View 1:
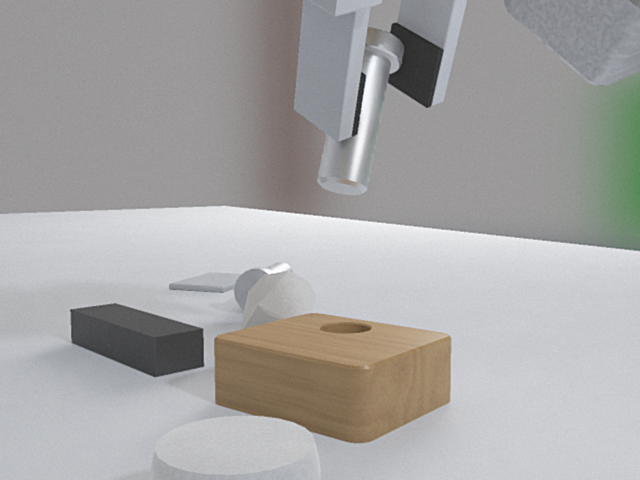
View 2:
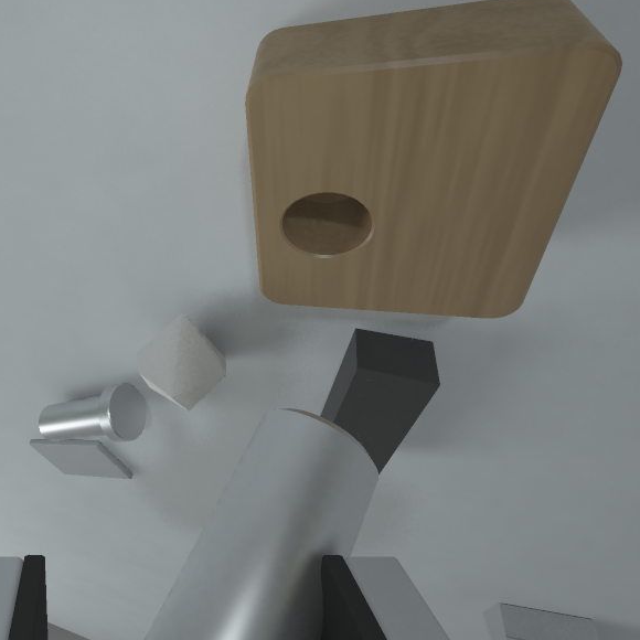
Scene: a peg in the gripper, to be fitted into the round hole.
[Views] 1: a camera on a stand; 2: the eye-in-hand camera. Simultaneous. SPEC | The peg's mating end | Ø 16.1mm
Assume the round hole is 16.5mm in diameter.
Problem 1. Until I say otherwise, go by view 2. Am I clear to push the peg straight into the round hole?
Not yet. Tilt the peg's rear end 19 degrees right, pivoting on its leading end. Shift the peg 2 mm towards the camera. Then slide it straight in.
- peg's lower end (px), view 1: (341, 188)
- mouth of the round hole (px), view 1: (345, 327)
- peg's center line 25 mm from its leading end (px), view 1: (356, 114)
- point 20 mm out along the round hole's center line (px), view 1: (345, 265)
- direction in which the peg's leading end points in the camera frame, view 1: [-0.19, 0.97, -0.17]
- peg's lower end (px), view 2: (319, 440)
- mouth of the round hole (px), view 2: (325, 227)
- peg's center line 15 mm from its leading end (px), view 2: (275, 539)
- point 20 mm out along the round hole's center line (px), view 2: (324, 303)
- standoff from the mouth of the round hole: 44 mm
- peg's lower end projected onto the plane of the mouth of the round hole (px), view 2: (323, 233)
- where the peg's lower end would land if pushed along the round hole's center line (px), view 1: (341, 326)
